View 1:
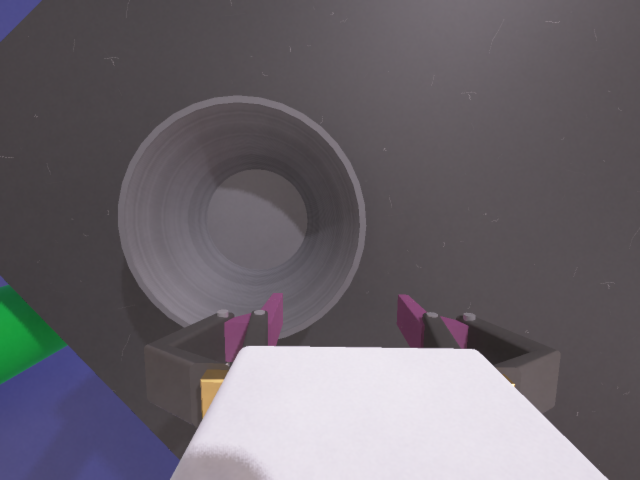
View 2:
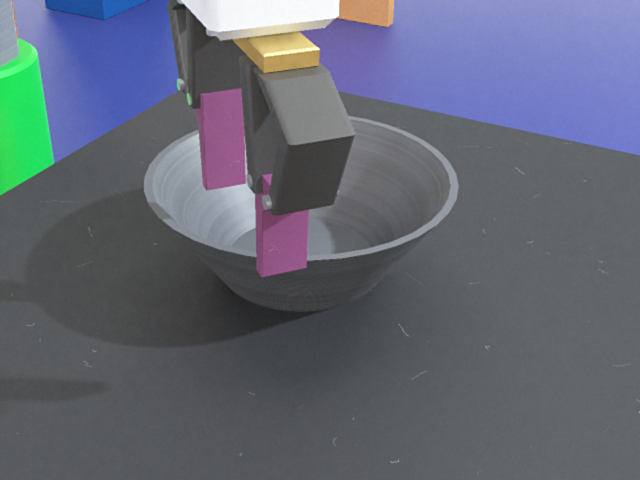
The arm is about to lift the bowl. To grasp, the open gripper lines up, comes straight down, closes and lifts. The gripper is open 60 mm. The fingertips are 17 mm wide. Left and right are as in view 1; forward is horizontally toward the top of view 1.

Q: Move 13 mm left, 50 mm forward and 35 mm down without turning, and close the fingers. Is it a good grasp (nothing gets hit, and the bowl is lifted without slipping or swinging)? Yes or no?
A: No

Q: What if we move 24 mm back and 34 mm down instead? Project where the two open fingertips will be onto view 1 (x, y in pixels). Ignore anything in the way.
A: (290, 326) and (383, 327)

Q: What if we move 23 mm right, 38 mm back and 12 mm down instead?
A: (325, 364) and (429, 365)
